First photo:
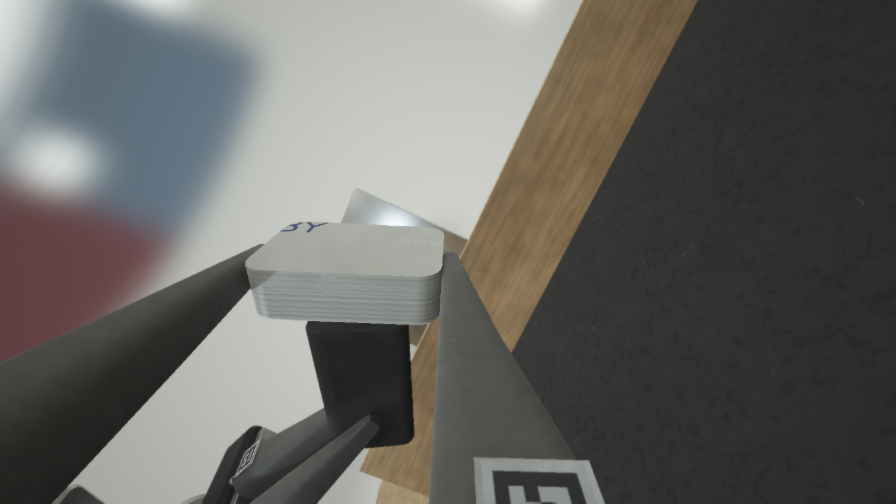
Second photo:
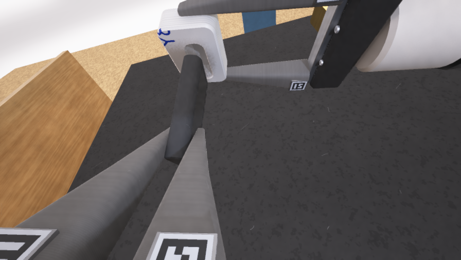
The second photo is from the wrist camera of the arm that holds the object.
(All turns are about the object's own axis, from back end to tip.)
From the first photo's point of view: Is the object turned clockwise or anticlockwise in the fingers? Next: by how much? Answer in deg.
2 degrees clockwise
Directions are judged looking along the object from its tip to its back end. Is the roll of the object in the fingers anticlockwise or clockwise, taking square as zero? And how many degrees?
2 degrees clockwise
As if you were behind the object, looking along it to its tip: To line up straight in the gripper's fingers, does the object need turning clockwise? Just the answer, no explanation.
yes
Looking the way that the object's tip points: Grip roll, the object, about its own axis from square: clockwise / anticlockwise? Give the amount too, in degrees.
2 degrees anticlockwise
